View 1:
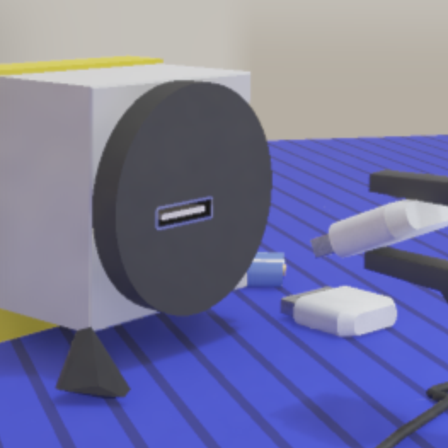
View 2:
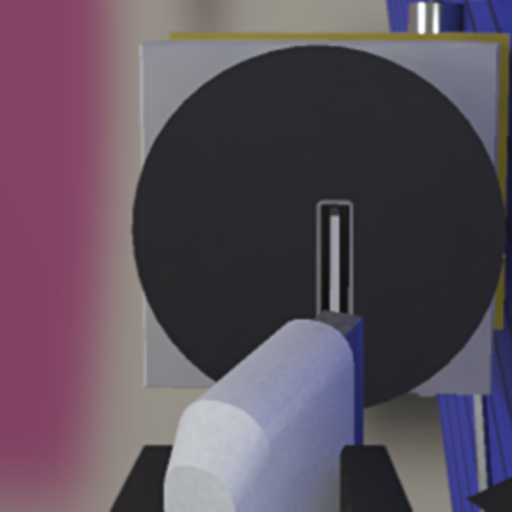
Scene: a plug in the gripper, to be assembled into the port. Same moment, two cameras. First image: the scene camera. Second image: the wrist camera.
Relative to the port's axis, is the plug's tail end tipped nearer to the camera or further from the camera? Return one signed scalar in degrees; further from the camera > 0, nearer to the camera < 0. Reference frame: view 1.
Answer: -9
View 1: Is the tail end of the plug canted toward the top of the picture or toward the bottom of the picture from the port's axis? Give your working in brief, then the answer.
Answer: Leading end at (339, 242)
30 mm back along its center line: (397, 222)
If it were straight, that would be at (404, 254)
The difference has a component of 29.9 px toward the top of the picture
At about 2.65 px/mm, that's 29.9 / 2.65 = 11.3 mm
Its tail end leans asin(11.3 / 30) = 22° that way, so its leading end points toward the bottom of the picture
So: up
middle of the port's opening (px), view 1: (185, 212)
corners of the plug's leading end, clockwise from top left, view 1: (309, 240), (363, 226), (368, 244), (315, 258)
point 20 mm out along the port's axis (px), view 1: (219, 219)
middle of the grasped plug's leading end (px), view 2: (343, 407)
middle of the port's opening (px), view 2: (334, 266)
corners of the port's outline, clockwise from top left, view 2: (320, 204), (349, 204), (348, 327), (320, 327)
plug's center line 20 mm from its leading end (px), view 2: (294, 469)
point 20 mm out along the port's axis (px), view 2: (336, 289)
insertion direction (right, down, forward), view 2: [0.05, -0.07, 1.00]
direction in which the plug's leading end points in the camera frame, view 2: [0.44, -0.11, 0.89]
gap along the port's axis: 82.6 mm
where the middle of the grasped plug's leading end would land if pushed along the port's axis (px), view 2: (334, 266)
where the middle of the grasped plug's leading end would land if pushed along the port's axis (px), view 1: (185, 213)
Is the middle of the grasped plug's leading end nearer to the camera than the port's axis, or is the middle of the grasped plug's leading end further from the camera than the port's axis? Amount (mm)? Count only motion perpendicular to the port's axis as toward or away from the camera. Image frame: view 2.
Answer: 0.0 mm
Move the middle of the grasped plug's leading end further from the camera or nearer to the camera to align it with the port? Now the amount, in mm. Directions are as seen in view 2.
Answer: 0.0 mm
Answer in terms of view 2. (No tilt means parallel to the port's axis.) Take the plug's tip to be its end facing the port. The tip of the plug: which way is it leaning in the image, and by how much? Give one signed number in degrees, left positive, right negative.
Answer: -24°
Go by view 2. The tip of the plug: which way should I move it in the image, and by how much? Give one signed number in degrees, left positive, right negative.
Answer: 24°
